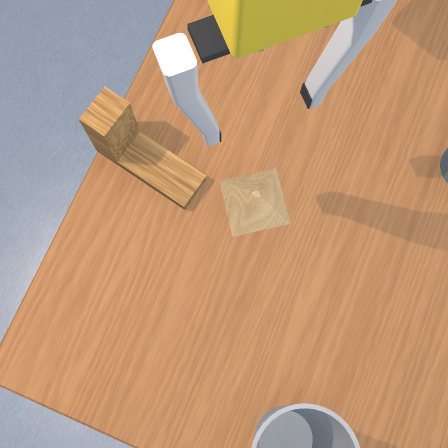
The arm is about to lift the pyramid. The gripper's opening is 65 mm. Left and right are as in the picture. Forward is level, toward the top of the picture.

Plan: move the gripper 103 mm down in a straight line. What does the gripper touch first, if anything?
Nothing
